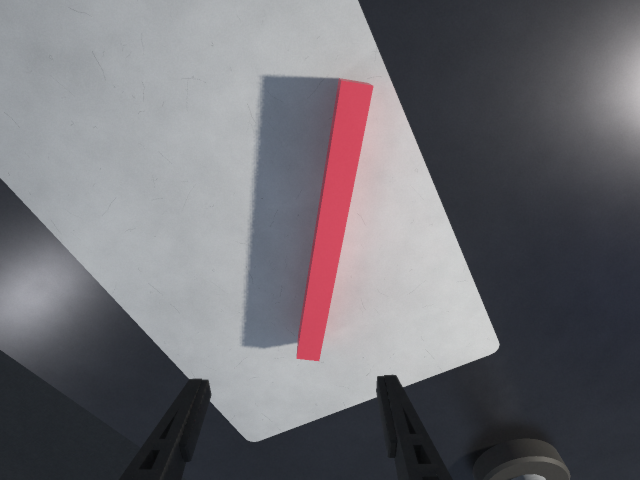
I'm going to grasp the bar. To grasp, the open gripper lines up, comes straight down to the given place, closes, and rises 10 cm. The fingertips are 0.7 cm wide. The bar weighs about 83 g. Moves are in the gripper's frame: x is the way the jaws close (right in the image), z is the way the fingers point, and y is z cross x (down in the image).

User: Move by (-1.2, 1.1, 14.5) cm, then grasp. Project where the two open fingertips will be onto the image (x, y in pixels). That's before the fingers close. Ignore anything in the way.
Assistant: (248, 234) and (328, 232)

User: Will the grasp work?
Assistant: No
